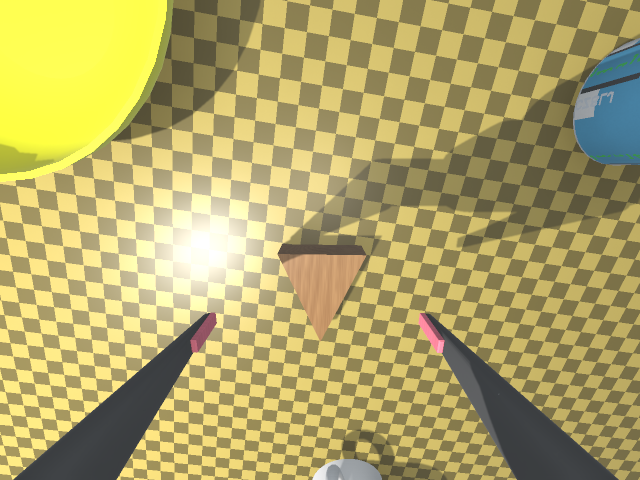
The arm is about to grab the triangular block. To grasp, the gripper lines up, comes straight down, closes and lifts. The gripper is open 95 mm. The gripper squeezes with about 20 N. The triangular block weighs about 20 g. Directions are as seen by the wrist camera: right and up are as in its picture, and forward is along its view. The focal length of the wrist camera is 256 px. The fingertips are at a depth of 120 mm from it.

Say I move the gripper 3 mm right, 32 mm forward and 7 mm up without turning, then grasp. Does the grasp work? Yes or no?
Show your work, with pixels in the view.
Open fingertips: (243, 288) and (403, 289)
Their height above the table: 27 mm
Way in: clear.
Between the pads: nothing. They close 7 mm short of it.
Answer: No

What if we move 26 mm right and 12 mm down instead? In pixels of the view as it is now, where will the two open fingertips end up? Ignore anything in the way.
(272, 343) and (473, 343)

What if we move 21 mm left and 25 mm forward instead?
(197, 304) and (364, 304)

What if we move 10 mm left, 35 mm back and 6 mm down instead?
(144, 368) and (430, 368)
